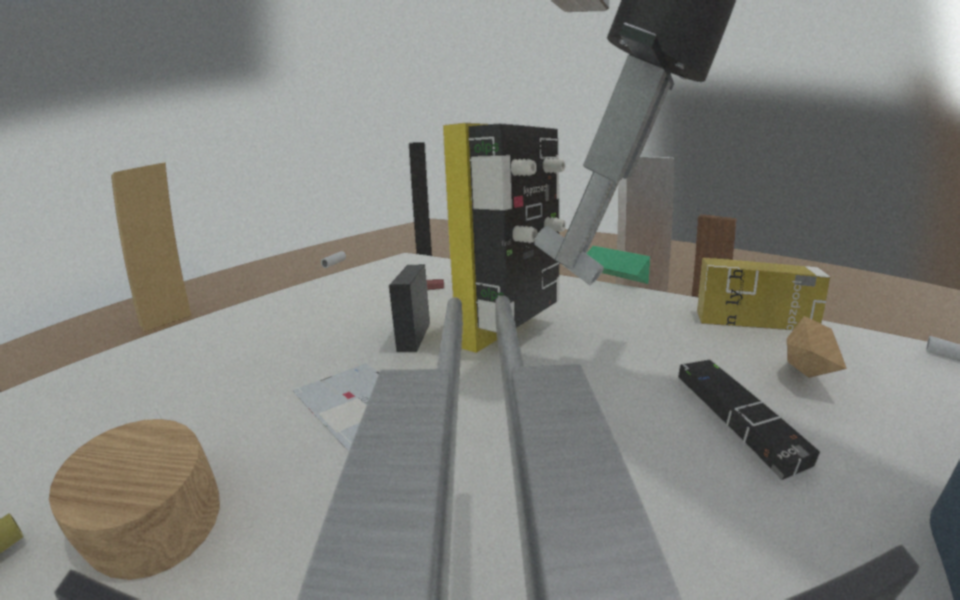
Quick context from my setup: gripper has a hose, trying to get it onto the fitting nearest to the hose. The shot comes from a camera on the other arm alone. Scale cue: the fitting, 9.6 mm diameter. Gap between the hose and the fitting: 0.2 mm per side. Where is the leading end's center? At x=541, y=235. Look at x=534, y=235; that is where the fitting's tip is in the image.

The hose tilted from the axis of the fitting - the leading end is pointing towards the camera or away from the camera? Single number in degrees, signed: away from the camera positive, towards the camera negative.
-4
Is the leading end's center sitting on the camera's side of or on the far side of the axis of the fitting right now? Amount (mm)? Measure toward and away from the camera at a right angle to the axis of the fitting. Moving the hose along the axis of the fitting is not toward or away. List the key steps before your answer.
Leading end at x=541, y=235, fitting at x=534, y=235
Gap along the axis ≈ 5.9 mm
Pushed straight on, it lands at x=533, y=234
Its miss has a component of 1.4 px towards the camera
Scale that way ≈ 0.8 px/mm
Offset = 1.4 / 0.8 = 1.7 mm
=> 1.7 mm to the camera's side
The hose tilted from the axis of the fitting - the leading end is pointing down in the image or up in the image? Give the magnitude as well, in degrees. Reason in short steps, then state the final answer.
Leading end at x=541, y=235
30 mm back along its center line: x=581, y=264
If it were straight, that would be at x=588, y=240
The difference has a component of 25.1 px down in the image
At about 1.76 px/mm, that's 25.1 / 1.76 = 14.3 mm
Its back end leans asin(14.3 / 30) = 28° that way, so its leading end points up in the image
=> 28° up
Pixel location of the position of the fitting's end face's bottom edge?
x=534, y=241
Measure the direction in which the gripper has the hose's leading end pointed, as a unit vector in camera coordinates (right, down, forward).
[-0.71, -0.60, 0.37]
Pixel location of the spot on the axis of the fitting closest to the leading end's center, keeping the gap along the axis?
x=543, y=235
